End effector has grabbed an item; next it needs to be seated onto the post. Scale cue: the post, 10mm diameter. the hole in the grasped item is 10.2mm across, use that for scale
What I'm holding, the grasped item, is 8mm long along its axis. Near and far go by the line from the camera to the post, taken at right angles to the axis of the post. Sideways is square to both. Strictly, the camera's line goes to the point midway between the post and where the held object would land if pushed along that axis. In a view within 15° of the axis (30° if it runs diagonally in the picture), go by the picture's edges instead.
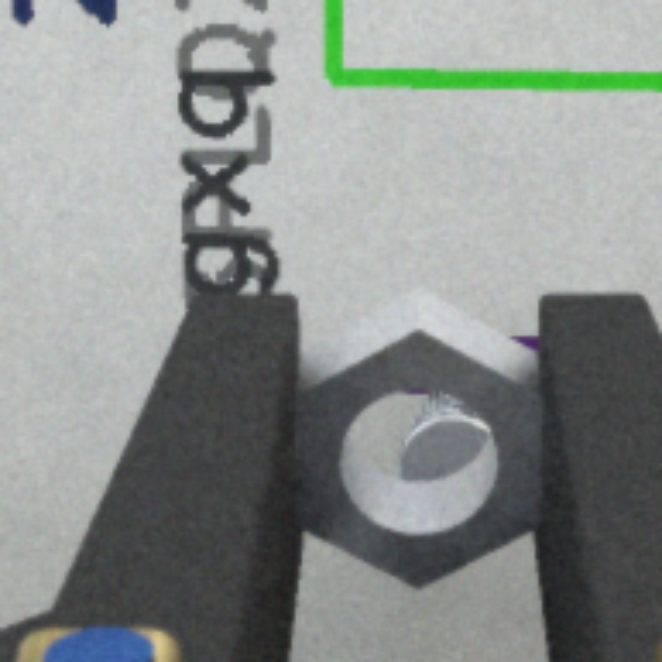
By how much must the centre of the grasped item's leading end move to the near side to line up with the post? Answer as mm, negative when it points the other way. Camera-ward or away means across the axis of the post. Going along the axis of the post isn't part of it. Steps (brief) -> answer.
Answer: Leading end at (418, 414), post at (454, 473)
Gap along the axis ≈ 24.9 mm
Pushed straight on, it lands at (461, 335)
Its miss has a component of 126.6 px to the near side
Scale that way ≈ 11.83 px/mm
Offset = 126.6 / 11.83 = 10.7 mm
Final answer: -10.7
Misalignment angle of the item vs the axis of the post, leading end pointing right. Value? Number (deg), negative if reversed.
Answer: -10
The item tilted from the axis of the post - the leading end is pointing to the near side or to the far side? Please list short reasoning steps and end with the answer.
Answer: Leading end at (418, 414)
10 mm back along its center line: (418, 472)
If it were straight, that would be at (397, 453)
The difference has a component of 8.1 px to the far side
At about 14.77 px/mm, that's 8.1 / 14.77 = 0.5 mm
Its tail end leans asin(0.5 / 10) = 3° that way, so its leading end points to the near side
Final answer: near side
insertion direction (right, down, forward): [0.14, -0.26, 0.96]
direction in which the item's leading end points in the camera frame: [0.00, -0.38, 0.93]
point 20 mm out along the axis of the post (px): (421, 550)
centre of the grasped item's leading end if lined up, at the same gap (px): (411, 572)
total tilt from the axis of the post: 11 degrees
